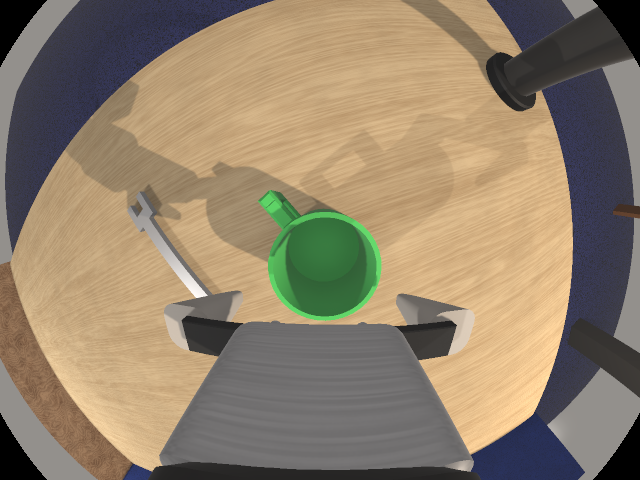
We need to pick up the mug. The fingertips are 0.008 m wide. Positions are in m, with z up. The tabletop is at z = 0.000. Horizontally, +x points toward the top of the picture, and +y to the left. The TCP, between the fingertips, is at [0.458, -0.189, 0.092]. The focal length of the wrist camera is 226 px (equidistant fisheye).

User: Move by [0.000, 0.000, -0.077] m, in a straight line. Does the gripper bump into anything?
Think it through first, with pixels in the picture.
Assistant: Path of the gripper's tip: [319, 300] to [320, 266]
Height above the table: 0.092 m to 0.015 m
After 0.061 m, the body of the gripper hits the mug at [372, 295].
Answer: Yes.

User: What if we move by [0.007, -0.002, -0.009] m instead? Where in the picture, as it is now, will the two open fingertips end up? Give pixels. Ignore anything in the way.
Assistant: [249, 281] and [396, 283]

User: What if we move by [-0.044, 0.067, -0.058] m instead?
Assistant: [205, 309] and [300, 317]
